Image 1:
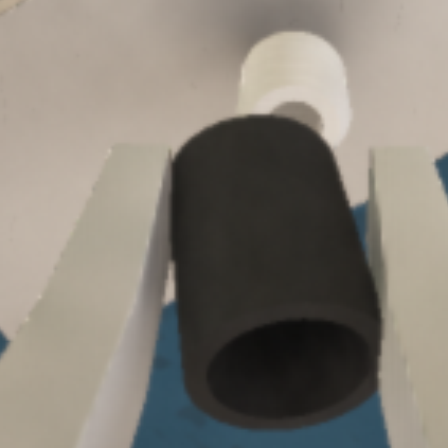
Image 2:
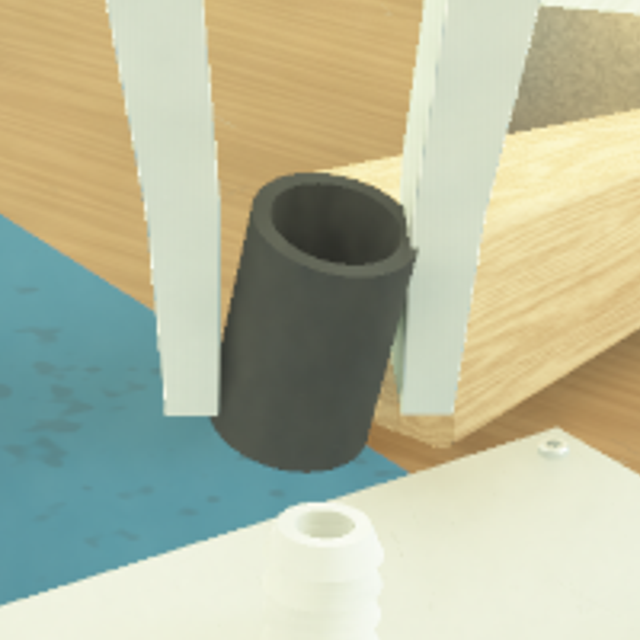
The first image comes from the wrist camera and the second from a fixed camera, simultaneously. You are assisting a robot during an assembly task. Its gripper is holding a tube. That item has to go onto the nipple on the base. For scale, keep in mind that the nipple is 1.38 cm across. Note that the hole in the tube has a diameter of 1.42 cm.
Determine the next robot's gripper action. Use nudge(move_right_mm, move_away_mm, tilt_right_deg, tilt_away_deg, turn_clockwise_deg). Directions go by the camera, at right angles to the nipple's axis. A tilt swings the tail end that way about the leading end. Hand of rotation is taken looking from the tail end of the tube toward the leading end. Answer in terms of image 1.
nudge(4.5, -0.4, -9, -13, 0)
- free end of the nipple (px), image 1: x=294, y=127
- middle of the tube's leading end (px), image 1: x=252, y=179
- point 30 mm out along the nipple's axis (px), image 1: x=296, y=255
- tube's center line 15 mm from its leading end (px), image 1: x=271, y=276
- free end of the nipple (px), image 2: x=324, y=524
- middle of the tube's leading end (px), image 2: x=288, y=420
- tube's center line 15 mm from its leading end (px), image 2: x=314, y=315
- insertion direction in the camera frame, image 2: [-0.08, 0.85, 0.52]
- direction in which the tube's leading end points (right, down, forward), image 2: [-0.25, 0.71, 0.66]
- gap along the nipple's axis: 13.3 mm
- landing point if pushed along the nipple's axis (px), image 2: x=284, y=525
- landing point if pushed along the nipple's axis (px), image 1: x=255, y=129
